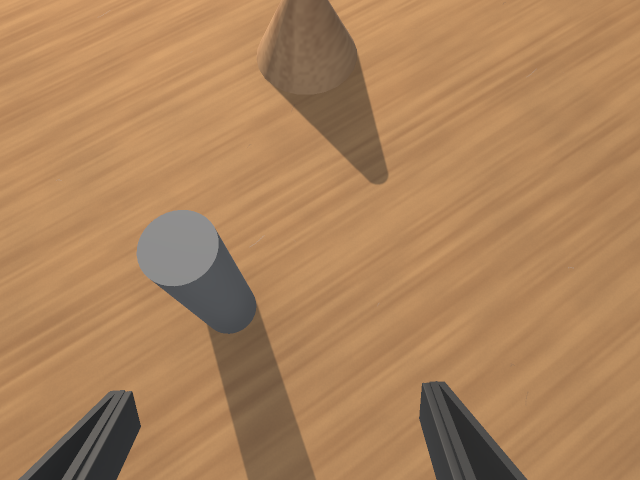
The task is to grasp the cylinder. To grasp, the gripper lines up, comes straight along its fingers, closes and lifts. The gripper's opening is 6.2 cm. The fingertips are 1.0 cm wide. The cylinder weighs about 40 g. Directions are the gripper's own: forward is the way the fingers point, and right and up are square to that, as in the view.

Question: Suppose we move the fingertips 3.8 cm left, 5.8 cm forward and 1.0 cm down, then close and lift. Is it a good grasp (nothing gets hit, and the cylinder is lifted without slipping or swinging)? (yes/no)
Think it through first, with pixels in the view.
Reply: Open fingertips: [94, 309] and [272, 304]
Their height above the table: 6.4 cm
Way in: clear.
The fingers overlap it by 0.2 cm from their tips.
They only catch its edge, so the first finger pushes it aside.
Answer: no

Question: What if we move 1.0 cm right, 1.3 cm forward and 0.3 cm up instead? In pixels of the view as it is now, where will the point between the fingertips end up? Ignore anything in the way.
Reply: [325, 353]
